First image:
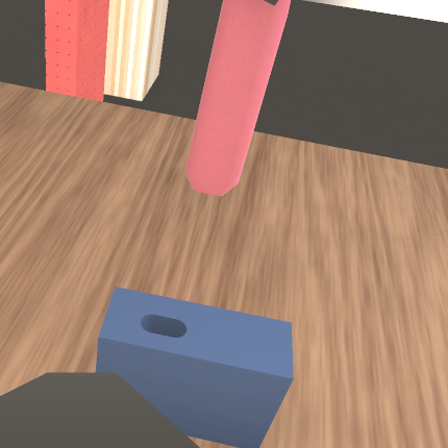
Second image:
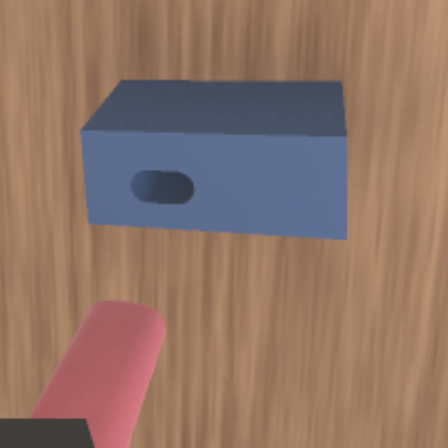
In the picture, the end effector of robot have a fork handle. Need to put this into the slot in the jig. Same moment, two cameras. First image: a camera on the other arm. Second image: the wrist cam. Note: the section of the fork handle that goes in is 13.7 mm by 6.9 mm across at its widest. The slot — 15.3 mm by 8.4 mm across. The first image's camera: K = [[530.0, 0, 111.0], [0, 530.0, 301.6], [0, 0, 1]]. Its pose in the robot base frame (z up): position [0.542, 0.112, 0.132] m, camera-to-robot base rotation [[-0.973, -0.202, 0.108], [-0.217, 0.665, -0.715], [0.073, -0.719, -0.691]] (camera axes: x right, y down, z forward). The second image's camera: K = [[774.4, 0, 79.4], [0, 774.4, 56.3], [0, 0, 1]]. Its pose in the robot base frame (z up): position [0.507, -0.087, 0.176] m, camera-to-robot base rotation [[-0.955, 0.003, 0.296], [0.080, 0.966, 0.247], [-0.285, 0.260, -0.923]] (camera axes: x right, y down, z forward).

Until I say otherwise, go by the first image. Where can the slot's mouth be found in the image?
(163, 325)
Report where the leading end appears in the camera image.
(207, 190)
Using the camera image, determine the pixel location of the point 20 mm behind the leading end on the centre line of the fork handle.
(228, 111)
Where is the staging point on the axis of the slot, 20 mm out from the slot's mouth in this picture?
(173, 279)
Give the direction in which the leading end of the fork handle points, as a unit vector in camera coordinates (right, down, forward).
[-0.13, 0.79, 0.60]
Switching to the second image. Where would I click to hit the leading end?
(130, 312)
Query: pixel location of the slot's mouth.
(162, 187)
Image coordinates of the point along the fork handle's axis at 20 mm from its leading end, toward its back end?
(103, 374)
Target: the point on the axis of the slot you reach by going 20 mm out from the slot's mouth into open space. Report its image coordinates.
(144, 226)
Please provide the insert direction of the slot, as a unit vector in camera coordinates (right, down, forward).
[0.28, -0.26, 0.92]
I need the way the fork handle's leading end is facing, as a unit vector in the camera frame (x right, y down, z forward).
[0.26, -0.14, 0.95]
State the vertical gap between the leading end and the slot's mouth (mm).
52
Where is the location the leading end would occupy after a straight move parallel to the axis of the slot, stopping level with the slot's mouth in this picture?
(179, 188)
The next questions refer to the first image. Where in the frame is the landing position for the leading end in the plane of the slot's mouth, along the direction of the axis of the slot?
(176, 328)
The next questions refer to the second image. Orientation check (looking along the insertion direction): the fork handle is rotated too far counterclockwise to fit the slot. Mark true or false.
False
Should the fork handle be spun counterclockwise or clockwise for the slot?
Counterclockwise
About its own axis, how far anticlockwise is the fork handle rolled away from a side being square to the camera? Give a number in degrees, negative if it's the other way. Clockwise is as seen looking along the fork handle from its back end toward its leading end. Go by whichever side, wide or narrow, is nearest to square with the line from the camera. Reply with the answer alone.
20
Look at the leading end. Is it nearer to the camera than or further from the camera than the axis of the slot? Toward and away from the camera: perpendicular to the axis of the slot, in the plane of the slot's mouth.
Nearer
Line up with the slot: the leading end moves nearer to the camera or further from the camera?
Further
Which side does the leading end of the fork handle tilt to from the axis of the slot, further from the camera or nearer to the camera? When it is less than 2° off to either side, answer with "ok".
Further
